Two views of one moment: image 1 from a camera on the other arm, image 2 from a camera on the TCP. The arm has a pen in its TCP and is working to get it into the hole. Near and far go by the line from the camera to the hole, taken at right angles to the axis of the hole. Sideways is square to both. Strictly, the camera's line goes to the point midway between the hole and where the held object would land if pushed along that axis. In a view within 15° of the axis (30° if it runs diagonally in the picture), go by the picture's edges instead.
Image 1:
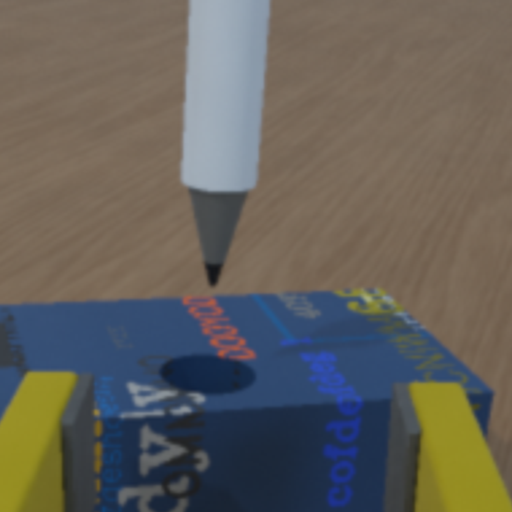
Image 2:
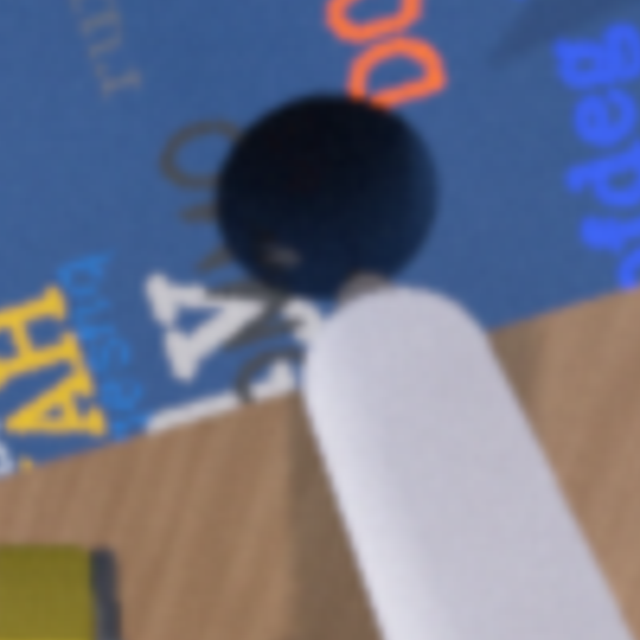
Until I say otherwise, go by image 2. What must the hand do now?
It's lined up and straight, so slide it straight in.
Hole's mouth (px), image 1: [207, 373]
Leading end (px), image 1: [212, 285]
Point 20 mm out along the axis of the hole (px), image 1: [215, 252]
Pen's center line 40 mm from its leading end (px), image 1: [229, 11]
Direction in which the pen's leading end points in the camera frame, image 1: [-0.06, 0.90, 0.43]
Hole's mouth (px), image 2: [326, 198]
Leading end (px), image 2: [357, 275]
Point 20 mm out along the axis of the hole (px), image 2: [370, 307]
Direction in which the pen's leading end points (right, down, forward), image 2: [0.08, -0.34, 0.94]
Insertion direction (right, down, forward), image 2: [0.08, -0.34, 0.94]
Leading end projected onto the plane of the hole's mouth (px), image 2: [325, 198]
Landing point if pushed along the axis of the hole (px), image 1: [207, 373]
